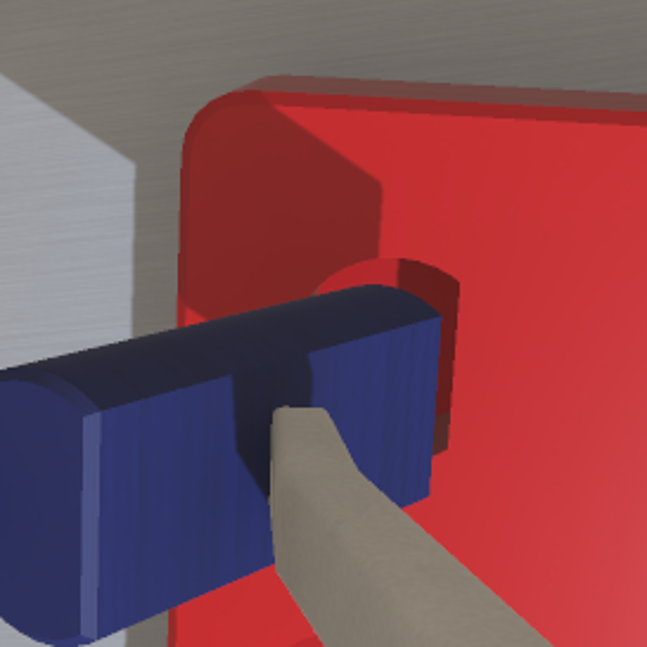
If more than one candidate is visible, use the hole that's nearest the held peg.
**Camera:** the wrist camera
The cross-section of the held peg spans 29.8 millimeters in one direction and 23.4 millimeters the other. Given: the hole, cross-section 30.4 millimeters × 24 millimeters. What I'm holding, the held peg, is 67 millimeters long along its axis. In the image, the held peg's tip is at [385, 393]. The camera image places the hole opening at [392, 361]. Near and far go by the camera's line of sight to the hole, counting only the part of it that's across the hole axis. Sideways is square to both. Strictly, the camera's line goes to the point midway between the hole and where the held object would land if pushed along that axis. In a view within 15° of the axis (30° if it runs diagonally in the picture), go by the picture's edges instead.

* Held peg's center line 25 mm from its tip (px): [273, 430]
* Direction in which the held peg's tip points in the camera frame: [0.64, -0.17, 0.75]
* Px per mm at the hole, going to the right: 7.0
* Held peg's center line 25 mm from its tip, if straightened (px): [360, 449]
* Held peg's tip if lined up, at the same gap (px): [376, 394]
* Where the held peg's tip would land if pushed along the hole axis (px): [400, 360]
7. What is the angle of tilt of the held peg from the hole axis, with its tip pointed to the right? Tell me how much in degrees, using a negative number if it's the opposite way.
25
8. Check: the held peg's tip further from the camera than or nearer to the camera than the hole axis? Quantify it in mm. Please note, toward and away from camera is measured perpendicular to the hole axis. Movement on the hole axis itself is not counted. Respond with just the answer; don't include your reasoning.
Nearer, 0.6 mm
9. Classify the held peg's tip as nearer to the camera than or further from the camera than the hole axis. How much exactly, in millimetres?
Nearer, 0.6 mm
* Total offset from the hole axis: 1.2 mm
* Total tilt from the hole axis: 26 degrees
